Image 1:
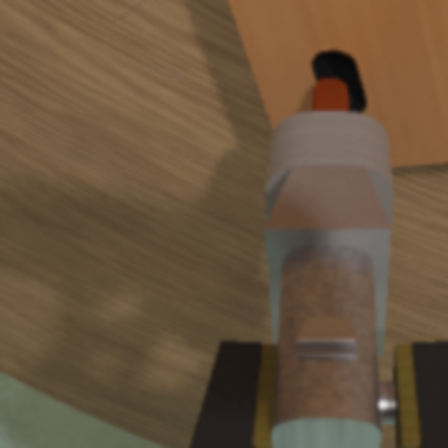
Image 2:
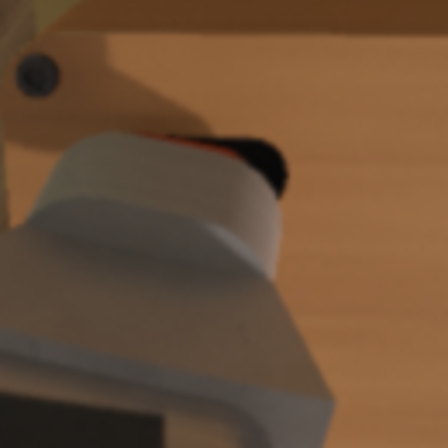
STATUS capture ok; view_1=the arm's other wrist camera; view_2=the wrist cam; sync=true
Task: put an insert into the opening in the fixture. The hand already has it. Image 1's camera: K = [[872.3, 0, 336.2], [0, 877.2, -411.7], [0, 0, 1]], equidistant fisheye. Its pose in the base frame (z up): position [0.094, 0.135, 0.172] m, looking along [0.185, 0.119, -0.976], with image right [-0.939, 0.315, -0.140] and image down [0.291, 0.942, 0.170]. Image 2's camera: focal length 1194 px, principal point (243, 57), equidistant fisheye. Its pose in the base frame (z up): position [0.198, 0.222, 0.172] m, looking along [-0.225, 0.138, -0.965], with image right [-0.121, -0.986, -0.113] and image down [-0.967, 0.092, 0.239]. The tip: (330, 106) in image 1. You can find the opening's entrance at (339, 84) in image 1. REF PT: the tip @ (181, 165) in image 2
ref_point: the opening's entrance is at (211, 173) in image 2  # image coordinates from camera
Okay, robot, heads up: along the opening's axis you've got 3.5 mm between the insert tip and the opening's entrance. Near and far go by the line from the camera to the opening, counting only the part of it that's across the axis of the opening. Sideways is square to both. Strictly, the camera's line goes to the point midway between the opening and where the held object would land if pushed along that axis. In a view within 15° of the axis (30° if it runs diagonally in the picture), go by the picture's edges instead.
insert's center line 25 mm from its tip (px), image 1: (329, 193)
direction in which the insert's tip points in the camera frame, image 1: [0.00, -0.14, 0.99]
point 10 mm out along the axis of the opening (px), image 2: (199, 201)
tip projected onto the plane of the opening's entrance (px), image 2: (186, 155)
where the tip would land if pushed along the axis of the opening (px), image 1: (332, 95)
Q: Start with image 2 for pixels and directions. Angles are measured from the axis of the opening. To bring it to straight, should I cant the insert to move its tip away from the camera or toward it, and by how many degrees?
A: Tip away from the camera, 7°
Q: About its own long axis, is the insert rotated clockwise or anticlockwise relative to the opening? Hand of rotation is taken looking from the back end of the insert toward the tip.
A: clockwise
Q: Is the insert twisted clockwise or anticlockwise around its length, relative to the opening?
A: clockwise
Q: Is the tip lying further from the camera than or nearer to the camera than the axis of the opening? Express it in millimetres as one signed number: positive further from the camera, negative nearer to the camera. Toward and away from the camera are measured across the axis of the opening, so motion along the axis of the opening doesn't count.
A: -1
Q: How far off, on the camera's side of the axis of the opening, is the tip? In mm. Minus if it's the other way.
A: 1
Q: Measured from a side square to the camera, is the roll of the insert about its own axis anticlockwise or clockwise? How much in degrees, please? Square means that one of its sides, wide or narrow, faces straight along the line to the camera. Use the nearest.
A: 7 deg anticlockwise
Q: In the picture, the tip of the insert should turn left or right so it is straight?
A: right
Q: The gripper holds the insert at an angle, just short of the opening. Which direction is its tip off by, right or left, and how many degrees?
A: Left, 4 degrees
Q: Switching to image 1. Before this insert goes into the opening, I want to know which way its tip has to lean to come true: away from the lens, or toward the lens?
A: Toward the lens
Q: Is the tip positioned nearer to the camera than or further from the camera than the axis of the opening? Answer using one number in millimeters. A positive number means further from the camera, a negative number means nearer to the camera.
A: 4
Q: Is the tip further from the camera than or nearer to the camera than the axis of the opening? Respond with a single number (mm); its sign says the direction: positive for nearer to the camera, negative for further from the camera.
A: -4
